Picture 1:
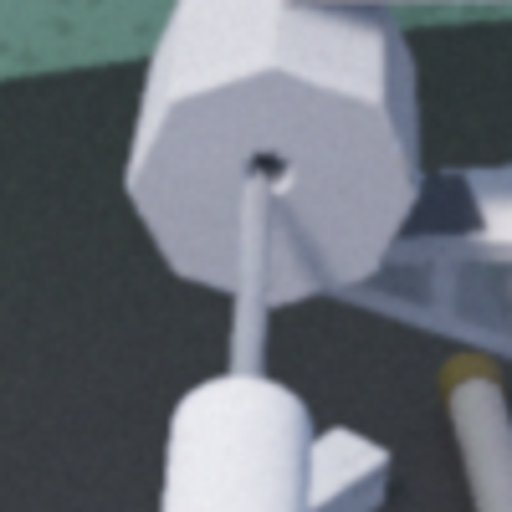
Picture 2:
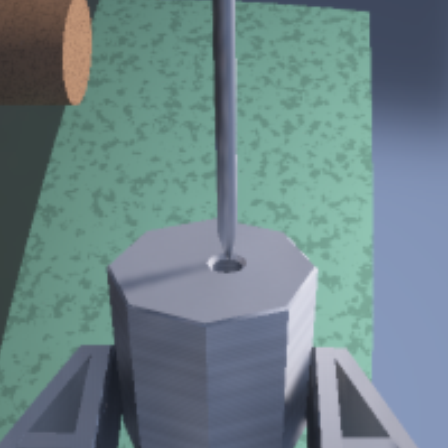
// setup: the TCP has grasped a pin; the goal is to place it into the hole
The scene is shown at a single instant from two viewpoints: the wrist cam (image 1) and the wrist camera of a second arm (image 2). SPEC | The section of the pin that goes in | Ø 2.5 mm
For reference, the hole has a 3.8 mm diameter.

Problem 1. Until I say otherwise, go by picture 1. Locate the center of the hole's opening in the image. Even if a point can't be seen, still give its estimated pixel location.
(266, 172)

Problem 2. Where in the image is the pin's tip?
(260, 171)

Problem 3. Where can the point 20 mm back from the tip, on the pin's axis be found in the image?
(252, 295)

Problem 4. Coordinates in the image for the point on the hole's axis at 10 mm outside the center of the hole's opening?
(261, 229)

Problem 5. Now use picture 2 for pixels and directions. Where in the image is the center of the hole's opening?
(227, 262)

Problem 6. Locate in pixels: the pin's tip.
(228, 259)

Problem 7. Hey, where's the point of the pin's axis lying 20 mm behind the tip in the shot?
(225, 110)

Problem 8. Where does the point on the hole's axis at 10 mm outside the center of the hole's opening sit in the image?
(226, 190)

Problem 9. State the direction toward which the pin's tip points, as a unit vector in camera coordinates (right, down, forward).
[0.00, 0.74, 0.67]

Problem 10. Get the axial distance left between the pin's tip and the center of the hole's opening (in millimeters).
0.2

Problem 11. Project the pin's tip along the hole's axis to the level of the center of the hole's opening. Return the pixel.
(228, 260)

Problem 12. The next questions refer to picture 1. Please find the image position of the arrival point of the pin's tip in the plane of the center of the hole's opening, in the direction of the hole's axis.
(260, 170)

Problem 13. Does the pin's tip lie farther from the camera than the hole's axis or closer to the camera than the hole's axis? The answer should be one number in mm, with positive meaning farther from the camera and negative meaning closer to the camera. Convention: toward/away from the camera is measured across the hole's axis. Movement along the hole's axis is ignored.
-0.1

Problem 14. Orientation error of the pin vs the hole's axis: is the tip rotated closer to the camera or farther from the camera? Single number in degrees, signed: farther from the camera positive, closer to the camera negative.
-0.8
